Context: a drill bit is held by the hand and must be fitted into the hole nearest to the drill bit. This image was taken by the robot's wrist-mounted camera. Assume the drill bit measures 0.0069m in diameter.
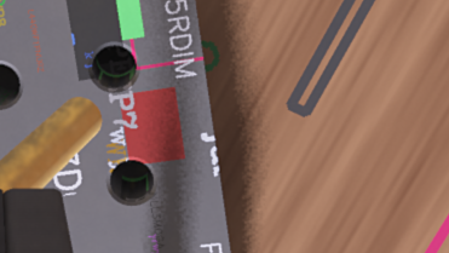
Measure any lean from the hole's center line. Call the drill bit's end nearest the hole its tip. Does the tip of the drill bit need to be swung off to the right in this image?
No.

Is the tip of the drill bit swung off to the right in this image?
Yes.

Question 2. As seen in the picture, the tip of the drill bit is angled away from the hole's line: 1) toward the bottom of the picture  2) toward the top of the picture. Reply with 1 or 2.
2

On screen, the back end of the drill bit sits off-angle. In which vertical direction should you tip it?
Up

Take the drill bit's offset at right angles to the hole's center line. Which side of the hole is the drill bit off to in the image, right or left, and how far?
Left, 4.0 mm

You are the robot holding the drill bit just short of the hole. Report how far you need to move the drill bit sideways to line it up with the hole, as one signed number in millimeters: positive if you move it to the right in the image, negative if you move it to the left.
+4.0 mm

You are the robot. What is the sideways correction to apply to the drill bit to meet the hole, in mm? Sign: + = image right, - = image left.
+4.0 mm

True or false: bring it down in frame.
False
